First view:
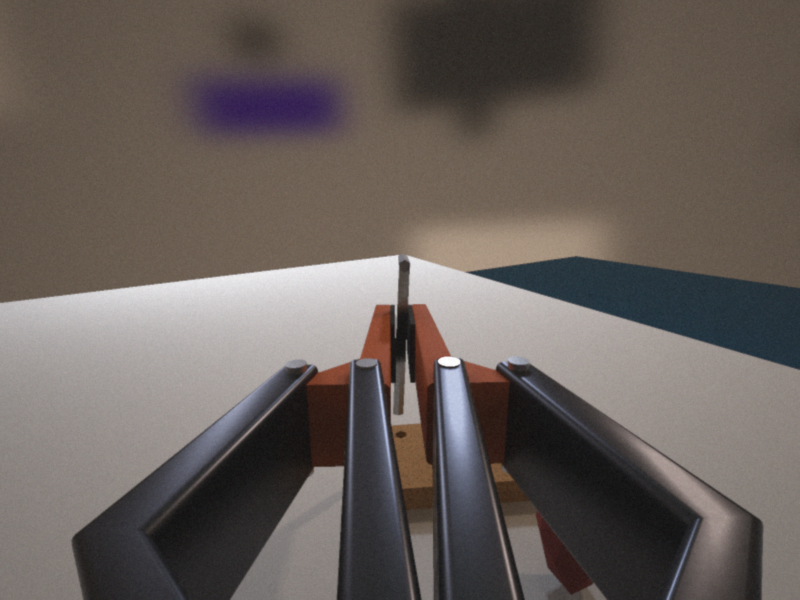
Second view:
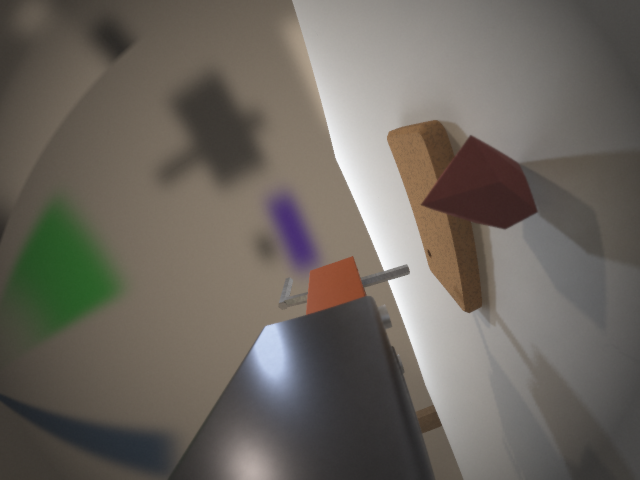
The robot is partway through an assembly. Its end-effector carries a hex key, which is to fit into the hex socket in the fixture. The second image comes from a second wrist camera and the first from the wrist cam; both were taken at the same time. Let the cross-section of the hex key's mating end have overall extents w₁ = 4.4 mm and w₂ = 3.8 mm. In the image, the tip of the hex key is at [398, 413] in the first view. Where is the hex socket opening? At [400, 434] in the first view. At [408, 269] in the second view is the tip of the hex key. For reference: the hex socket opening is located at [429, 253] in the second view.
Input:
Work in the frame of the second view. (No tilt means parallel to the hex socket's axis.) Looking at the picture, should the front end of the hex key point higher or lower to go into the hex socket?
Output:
higher
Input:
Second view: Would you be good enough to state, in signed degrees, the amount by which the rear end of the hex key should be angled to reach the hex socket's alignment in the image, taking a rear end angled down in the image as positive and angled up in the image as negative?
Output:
+6°
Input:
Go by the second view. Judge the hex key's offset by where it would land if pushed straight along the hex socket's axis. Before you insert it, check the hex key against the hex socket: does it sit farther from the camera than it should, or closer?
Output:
Closer
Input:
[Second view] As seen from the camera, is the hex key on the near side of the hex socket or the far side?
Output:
near
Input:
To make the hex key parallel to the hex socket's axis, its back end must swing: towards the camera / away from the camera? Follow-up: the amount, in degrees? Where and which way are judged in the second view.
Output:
away, 1 degree
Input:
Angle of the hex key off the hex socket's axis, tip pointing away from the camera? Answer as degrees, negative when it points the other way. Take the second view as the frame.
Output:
+1
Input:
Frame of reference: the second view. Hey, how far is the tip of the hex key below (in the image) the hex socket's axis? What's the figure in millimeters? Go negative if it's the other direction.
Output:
+2.3
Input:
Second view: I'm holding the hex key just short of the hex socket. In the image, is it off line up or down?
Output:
down
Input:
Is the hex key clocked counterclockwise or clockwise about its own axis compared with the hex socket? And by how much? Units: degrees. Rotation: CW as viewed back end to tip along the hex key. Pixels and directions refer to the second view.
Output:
Hard to tell from this view: probably between 5 degrees clockwise and 24 degrees counterclockwise. I'd look again from closer, or from another side.
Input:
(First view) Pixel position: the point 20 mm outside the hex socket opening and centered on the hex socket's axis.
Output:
[397, 388]
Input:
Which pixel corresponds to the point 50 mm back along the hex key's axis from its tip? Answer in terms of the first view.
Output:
[403, 281]
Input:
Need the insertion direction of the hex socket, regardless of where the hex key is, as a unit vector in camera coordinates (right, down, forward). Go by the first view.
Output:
[0.07, 0.97, 0.25]
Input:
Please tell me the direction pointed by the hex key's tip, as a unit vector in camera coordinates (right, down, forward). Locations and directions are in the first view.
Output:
[-0.04, 0.98, 0.21]
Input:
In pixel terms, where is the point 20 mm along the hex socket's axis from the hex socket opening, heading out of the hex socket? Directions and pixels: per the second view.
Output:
[387, 271]
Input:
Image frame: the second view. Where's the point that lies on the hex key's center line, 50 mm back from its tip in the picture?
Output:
[295, 300]
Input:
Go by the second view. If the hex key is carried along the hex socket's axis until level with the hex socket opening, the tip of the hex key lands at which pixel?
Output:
[433, 257]
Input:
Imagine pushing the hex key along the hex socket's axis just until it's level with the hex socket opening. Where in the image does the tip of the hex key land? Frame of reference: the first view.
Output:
[400, 440]
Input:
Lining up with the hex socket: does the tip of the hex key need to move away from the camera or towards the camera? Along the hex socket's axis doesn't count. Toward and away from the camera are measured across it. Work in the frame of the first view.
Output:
away
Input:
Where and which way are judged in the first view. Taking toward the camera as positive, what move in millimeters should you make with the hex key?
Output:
-3.9 mm
